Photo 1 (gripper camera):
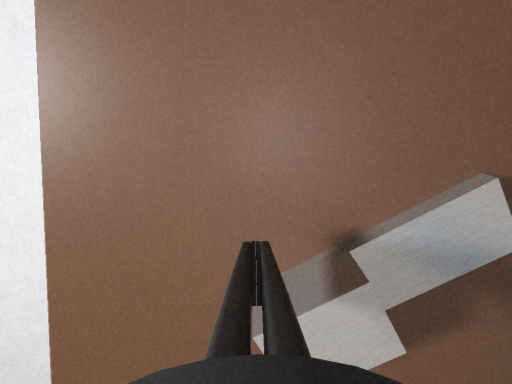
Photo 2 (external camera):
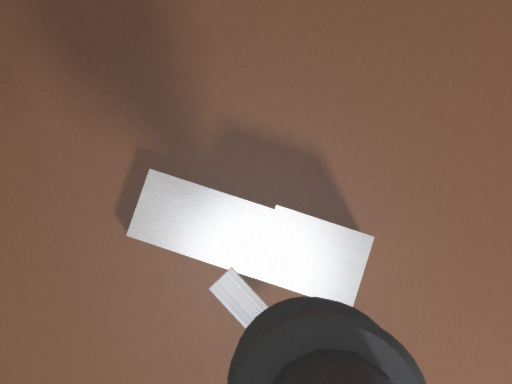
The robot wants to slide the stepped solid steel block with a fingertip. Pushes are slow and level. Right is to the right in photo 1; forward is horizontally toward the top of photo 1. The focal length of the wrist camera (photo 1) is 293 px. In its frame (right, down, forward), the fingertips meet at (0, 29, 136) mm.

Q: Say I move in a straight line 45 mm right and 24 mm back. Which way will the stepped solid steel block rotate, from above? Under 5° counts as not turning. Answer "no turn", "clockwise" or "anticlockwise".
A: no turn

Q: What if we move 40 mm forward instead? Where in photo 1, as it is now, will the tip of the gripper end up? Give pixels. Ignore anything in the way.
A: (255, 170)

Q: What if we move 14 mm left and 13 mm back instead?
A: (225, 279)

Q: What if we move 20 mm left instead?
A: (213, 255)
